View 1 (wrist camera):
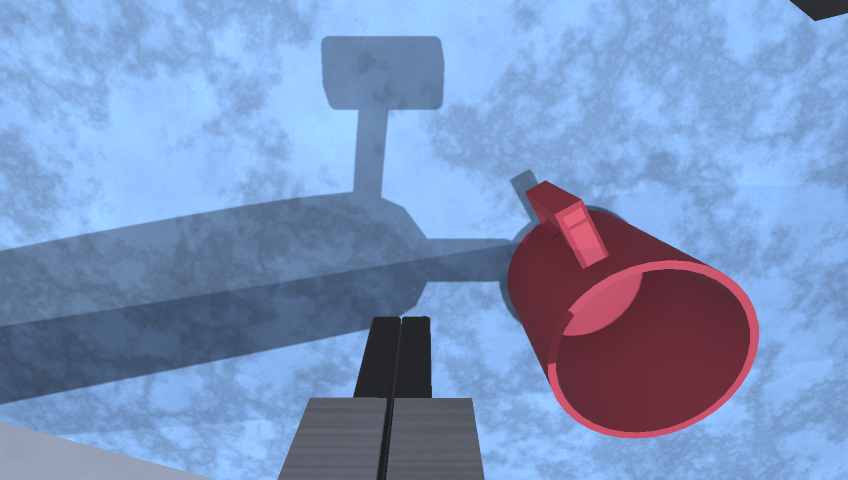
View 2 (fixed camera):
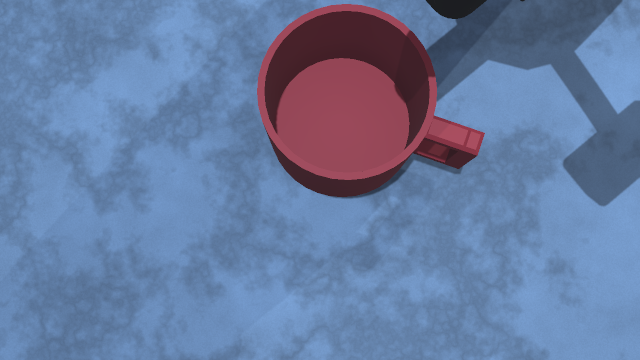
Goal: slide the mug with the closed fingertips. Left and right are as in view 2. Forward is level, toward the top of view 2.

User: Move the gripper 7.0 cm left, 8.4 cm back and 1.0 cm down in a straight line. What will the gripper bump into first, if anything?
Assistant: The mug
